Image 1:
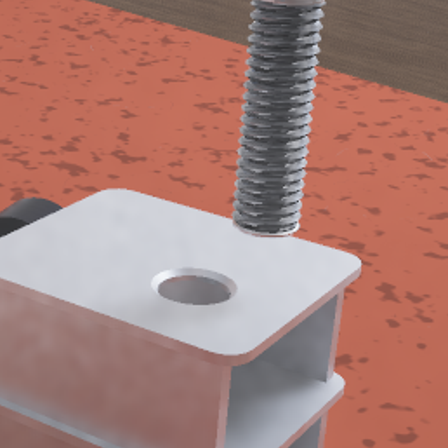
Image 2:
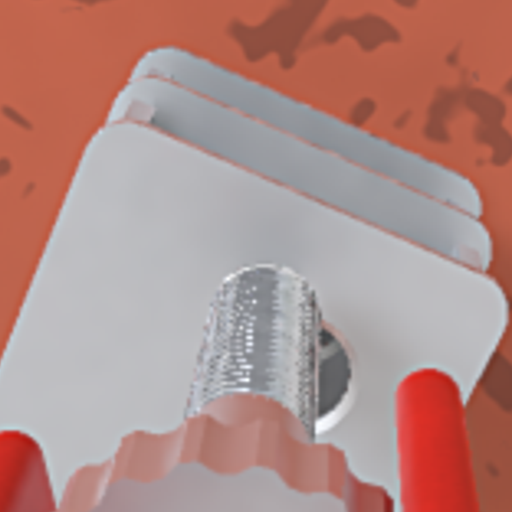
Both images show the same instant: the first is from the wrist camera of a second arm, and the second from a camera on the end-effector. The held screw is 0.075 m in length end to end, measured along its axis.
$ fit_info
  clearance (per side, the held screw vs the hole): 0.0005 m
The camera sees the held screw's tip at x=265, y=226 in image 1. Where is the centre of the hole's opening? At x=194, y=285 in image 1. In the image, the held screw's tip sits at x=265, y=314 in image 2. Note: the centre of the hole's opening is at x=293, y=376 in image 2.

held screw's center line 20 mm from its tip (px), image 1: x=276, y=114
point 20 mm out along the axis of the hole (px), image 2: x=288, y=441
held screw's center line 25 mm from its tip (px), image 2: x=253, y=396
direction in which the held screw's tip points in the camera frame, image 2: [0.07, -0.42, 0.90]
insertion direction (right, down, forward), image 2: [0.07, -0.42, 0.90]
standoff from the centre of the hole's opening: 11.6 mm
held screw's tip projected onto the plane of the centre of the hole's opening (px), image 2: x=270, y=282
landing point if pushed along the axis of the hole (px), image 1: x=258, y=286

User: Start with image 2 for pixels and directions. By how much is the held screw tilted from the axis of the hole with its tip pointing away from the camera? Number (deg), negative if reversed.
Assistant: 0.0

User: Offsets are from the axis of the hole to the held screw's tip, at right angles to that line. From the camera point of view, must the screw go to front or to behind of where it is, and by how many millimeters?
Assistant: To behind, 10.9 mm

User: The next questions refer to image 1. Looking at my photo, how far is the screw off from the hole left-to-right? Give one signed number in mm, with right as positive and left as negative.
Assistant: +11.4 mm
